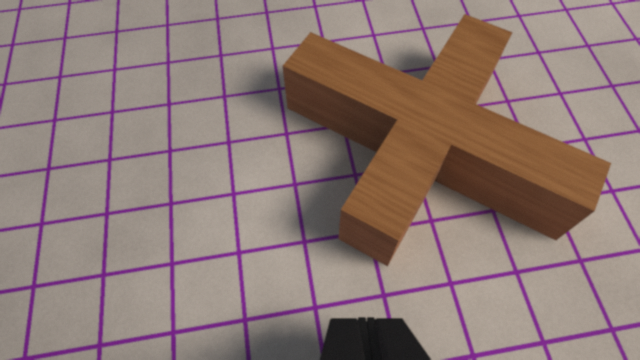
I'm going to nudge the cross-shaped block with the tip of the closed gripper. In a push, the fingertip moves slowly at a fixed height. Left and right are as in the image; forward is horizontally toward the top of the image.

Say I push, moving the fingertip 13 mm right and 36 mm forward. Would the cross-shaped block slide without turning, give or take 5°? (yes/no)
yes

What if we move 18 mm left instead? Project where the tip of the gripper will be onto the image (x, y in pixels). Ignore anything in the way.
(289, 343)

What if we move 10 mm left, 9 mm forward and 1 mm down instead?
(323, 305)

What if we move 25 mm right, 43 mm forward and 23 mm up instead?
(470, 138)
